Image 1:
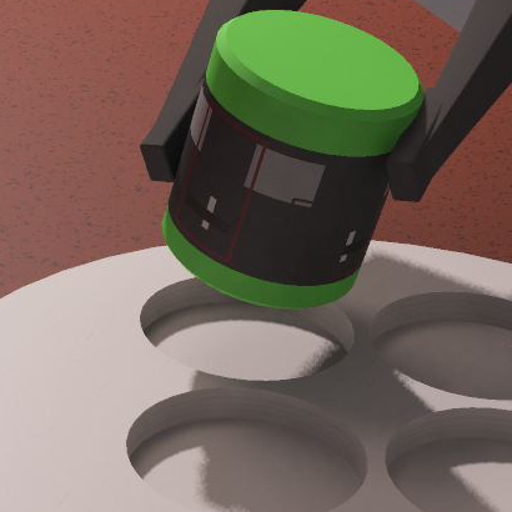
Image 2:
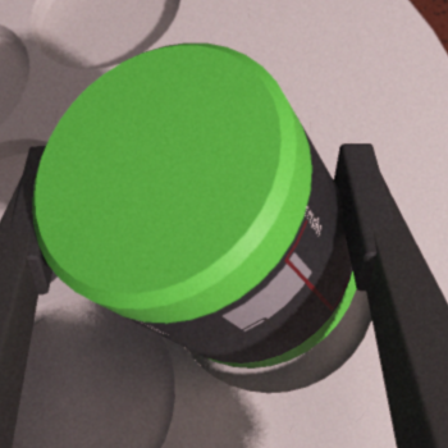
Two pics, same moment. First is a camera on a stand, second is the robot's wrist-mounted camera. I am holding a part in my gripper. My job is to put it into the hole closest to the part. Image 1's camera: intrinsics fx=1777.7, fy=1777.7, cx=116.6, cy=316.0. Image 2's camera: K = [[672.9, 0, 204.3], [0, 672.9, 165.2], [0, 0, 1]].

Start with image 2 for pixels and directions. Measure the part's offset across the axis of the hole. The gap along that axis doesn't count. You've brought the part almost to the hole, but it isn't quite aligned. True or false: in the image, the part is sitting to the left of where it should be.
True
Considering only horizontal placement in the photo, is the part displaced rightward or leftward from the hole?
It's displaced leftward.
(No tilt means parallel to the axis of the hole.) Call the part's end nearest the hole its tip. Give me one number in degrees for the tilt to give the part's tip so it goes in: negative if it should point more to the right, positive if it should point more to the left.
+11°
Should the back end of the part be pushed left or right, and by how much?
Right, 11°
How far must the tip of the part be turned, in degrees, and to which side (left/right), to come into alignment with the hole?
11 degrees, left
